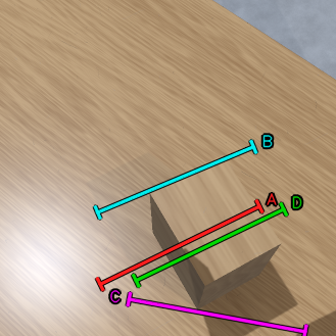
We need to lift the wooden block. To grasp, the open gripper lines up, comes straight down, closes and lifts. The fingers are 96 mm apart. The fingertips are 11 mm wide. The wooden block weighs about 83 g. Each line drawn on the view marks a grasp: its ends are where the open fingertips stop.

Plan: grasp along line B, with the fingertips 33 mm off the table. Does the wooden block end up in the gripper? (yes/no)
no
